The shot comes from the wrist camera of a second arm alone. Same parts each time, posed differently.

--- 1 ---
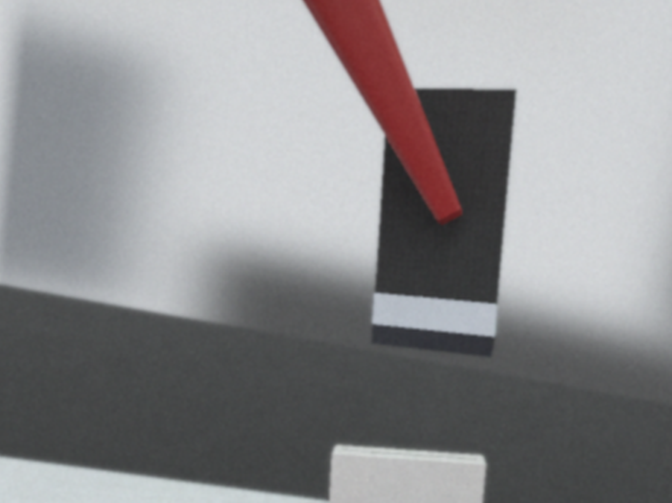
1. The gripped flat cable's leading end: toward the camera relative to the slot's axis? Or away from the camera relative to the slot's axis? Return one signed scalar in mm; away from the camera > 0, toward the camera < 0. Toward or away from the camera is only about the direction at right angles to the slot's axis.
4.8

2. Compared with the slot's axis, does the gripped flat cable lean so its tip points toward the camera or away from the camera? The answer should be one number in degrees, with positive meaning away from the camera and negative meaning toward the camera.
0

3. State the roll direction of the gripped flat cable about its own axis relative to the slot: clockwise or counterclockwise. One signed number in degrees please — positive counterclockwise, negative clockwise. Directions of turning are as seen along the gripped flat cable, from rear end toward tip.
-19

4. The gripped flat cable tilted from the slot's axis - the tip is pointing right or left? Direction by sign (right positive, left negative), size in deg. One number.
0

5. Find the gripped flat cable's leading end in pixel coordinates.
[430, 350]

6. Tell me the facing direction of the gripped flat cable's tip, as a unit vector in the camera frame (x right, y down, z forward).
[-0.07, 0.98, 0.18]

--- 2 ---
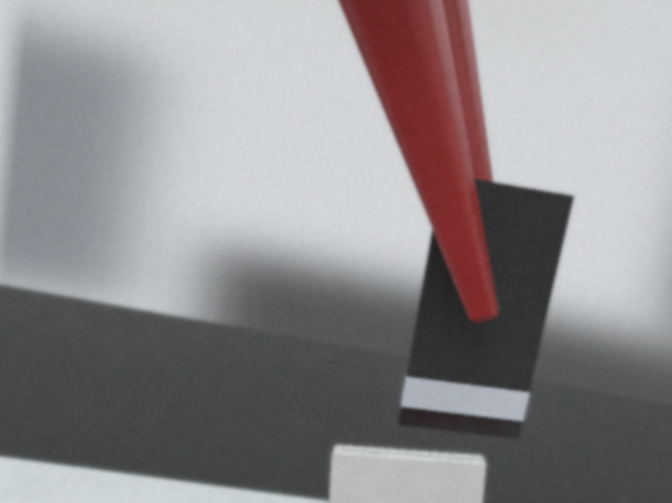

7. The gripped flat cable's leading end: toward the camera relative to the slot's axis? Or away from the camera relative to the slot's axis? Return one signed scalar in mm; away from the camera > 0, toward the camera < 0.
6.0

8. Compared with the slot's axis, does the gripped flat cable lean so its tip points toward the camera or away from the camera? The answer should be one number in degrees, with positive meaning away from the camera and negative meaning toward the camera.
9

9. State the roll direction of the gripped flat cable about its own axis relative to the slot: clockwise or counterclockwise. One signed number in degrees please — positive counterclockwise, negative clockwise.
8

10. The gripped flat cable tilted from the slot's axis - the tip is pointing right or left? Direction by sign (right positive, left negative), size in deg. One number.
-6

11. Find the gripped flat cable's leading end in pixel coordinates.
[458, 431]

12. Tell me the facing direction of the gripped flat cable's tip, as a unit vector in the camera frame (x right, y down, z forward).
[-0.17, 0.93, 0.33]

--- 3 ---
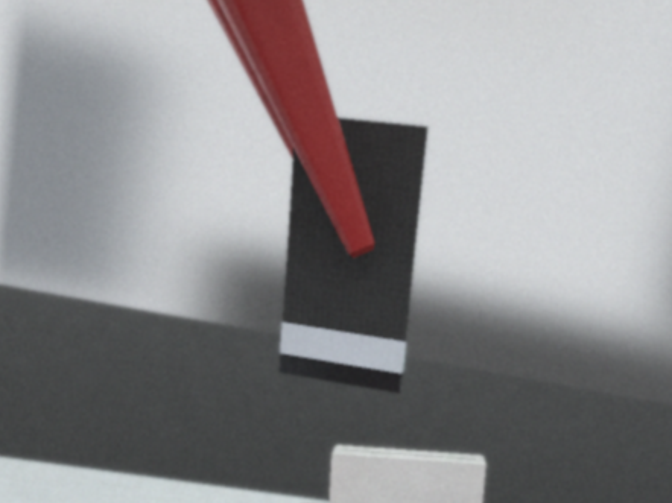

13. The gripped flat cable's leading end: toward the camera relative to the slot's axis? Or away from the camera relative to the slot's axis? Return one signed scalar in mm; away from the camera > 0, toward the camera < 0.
3.6

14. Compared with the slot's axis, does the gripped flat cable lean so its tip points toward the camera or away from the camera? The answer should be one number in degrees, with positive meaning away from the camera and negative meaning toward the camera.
6

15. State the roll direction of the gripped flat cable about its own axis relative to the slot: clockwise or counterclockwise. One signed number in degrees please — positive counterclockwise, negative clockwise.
-14

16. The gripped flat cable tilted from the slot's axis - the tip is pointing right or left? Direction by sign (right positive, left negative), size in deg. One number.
-2

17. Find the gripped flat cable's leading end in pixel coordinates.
[339, 382]

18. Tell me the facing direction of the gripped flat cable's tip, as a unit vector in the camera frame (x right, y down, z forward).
[-0.11, 0.96, 0.27]

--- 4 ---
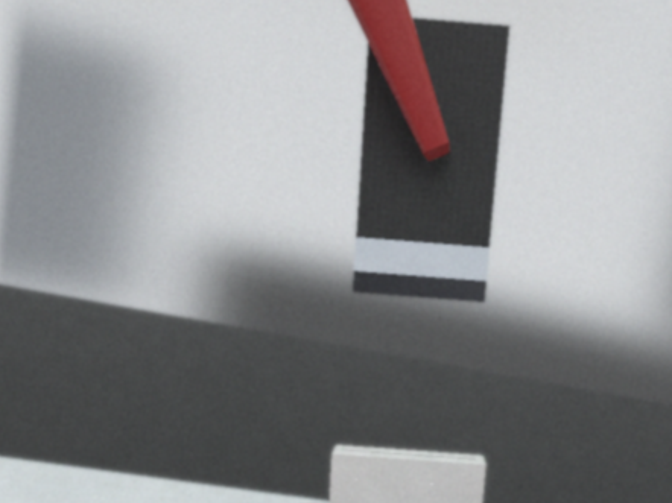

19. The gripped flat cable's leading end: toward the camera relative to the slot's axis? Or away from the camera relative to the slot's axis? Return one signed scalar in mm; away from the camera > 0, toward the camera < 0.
0.0

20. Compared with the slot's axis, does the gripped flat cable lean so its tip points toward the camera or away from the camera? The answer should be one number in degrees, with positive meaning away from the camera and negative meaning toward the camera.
0

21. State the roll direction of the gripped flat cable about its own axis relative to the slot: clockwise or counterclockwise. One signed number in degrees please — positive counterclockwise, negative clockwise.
0

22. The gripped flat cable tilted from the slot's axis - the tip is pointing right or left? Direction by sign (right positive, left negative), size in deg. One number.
0

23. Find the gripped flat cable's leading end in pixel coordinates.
[418, 297]

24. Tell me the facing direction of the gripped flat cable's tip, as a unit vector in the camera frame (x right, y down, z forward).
[-0.08, 0.98, 0.18]

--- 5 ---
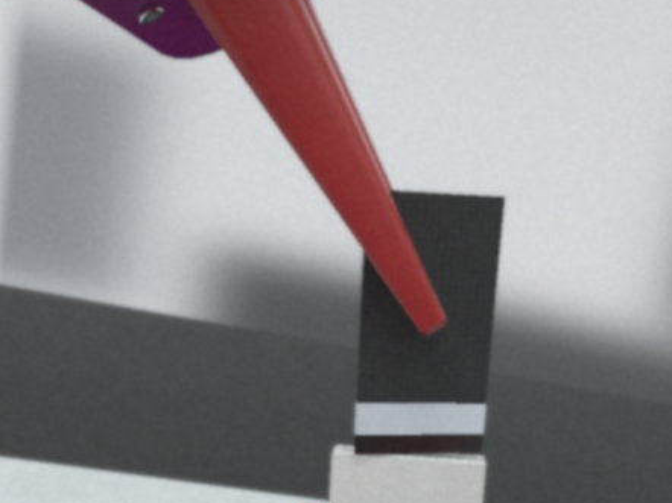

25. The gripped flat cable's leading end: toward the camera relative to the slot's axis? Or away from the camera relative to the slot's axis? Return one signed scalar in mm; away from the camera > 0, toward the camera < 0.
-1.3

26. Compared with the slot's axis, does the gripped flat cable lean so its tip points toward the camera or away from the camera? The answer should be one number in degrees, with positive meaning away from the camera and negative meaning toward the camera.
7

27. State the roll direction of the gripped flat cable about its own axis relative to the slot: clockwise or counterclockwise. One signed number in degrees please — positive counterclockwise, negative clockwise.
12

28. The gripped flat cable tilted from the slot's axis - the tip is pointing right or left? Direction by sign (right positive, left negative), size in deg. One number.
0

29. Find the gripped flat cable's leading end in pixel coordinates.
[418, 452]

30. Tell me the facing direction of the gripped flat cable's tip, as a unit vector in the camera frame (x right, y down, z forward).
[-0.07, 0.95, 0.30]

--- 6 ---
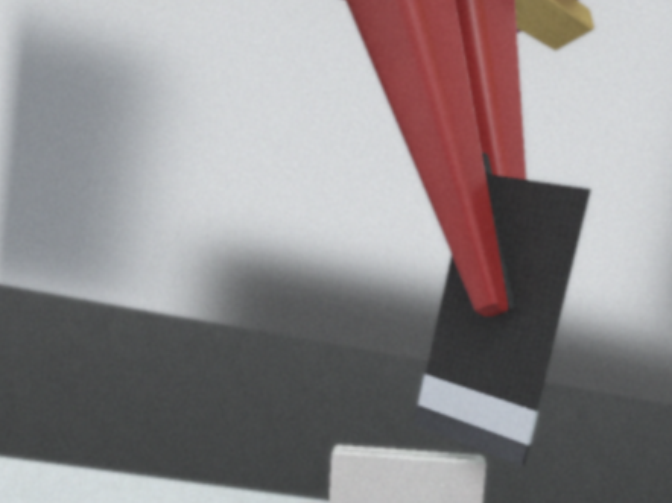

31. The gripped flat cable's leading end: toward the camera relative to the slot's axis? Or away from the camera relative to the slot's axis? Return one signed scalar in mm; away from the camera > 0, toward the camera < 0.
-5.2

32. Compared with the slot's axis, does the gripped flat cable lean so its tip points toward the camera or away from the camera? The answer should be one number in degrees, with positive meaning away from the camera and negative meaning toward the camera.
0

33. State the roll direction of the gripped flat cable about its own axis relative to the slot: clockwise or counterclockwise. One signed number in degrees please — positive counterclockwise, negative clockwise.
-37

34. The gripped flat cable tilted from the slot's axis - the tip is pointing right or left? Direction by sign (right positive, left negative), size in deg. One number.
-8

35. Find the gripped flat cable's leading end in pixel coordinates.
[467, 443]

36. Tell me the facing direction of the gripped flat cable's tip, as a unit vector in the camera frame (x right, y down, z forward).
[-0.21, 0.96, 0.19]

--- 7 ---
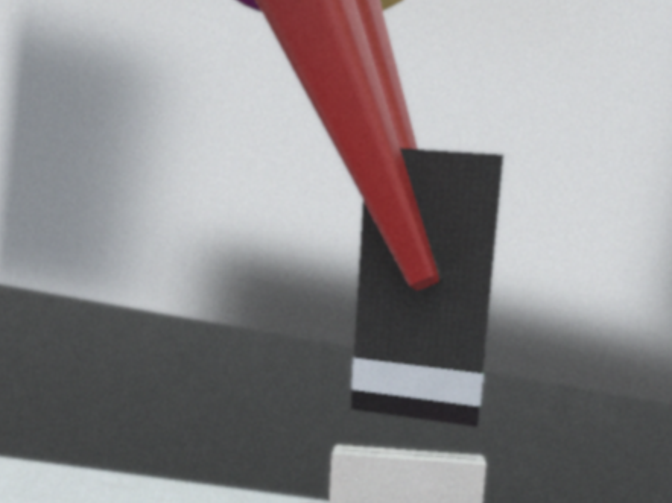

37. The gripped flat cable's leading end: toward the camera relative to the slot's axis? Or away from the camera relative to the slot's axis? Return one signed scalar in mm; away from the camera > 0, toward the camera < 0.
-2.1

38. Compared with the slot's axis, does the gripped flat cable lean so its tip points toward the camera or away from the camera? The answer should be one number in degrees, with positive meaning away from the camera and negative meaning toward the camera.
4

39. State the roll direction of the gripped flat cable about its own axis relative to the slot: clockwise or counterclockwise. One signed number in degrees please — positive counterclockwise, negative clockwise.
-14

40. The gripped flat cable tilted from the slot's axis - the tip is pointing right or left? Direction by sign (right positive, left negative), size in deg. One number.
0

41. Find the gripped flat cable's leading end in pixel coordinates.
[413, 417]

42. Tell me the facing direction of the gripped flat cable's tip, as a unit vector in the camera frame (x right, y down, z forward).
[-0.07, 0.97, 0.24]
